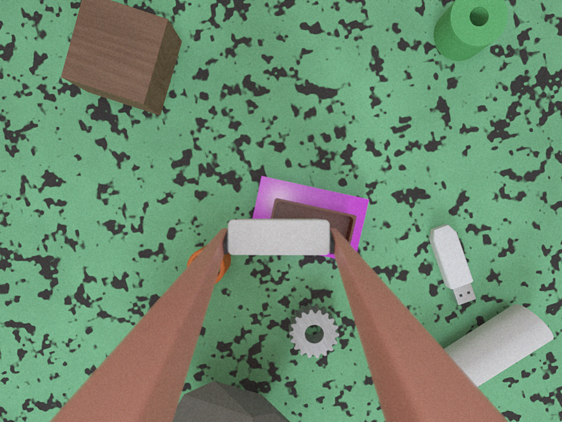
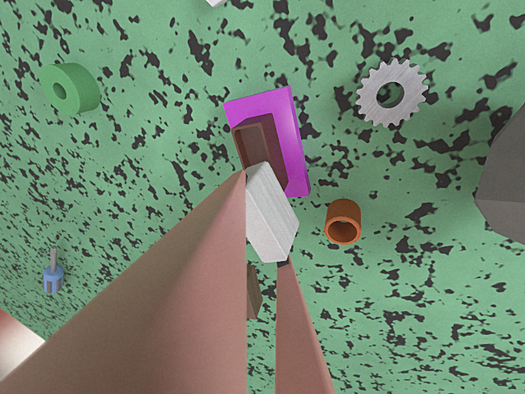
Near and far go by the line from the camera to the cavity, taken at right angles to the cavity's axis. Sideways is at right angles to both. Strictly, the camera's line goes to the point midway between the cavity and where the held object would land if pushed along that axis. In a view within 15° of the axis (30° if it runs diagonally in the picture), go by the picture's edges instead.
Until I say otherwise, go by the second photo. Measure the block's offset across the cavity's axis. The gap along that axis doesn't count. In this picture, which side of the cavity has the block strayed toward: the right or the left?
It has strayed toward the right.
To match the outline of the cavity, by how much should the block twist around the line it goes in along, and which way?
Clockwise, 12°.
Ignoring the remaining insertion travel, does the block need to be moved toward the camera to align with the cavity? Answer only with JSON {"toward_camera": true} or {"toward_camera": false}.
{"toward_camera": true}
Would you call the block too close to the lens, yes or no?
No
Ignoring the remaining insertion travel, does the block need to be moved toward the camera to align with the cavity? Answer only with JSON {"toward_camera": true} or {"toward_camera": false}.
{"toward_camera": true}
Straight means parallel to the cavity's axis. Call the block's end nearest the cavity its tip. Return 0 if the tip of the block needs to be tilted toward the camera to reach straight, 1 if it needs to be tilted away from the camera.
1
